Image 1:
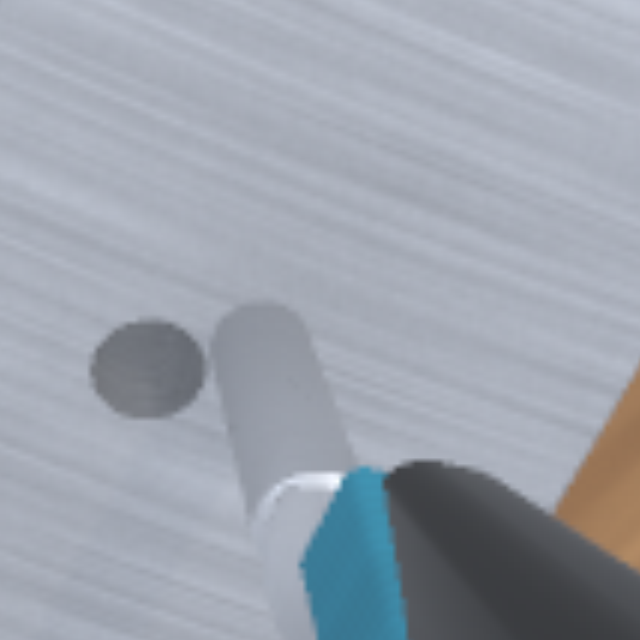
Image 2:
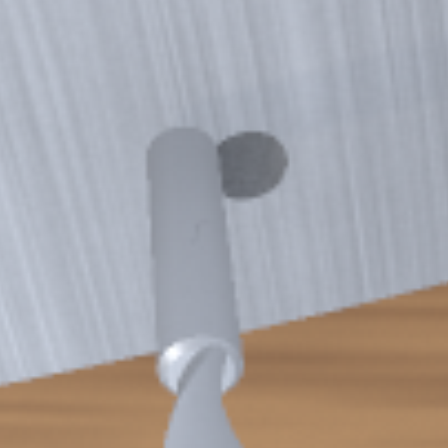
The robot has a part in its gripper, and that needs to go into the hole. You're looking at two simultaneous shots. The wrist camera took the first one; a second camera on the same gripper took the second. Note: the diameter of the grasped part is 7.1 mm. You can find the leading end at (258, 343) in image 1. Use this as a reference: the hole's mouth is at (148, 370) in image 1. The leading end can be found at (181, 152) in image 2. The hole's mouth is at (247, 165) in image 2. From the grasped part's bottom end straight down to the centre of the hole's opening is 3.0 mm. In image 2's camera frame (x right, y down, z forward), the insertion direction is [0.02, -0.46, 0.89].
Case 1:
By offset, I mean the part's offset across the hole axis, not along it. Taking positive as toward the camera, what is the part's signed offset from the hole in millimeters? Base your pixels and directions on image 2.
+5.9 mm

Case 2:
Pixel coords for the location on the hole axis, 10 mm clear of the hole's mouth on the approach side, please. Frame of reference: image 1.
(151, 431)

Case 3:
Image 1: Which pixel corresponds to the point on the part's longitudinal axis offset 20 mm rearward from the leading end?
(290, 449)

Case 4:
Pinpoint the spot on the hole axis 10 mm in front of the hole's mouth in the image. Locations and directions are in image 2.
(265, 221)

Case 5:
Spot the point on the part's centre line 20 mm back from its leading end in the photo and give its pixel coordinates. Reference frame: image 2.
(193, 279)

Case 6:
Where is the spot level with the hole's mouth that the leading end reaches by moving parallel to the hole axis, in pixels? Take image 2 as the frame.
(177, 136)

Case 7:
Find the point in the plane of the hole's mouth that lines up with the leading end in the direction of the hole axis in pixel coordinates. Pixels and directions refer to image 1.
(255, 326)
